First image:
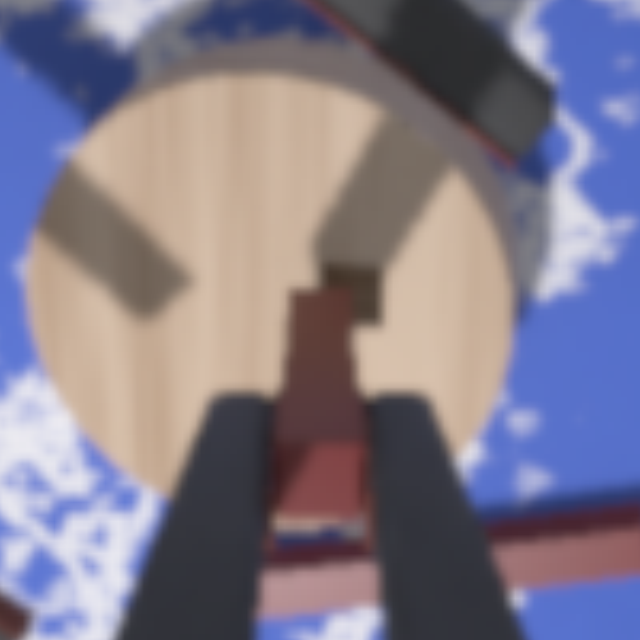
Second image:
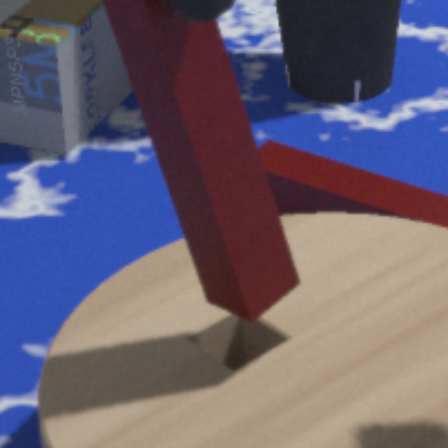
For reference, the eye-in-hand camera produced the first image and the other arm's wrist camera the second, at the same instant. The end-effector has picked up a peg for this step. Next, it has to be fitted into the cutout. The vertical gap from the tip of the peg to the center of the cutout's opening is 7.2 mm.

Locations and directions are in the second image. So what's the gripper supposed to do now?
Swing the peg's back end 13° right, pivoting on its leading end. Move the peg 2.2 mm left and 2.1 mm farther from the camera. Then guide it straight in.
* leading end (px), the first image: (319, 318)
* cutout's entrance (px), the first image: (350, 296)
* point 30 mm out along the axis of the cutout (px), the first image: (315, 396)
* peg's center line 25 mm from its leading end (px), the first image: (319, 370)
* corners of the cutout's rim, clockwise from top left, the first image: (319, 263), (384, 268), (382, 328), (318, 323)
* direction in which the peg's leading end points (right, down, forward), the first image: [0.00, -0.27, 0.96]
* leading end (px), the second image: (254, 295)
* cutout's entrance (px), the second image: (237, 336)
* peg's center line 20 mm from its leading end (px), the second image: (206, 150)
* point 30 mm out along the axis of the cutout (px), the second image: (226, 114)
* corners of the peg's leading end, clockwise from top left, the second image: (207, 304), (255, 266), (301, 285), (253, 325)
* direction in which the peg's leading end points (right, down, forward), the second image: [0.28, 0.88, 0.39]
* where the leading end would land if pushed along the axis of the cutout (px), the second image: (256, 346)
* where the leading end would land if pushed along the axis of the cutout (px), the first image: (328, 297)
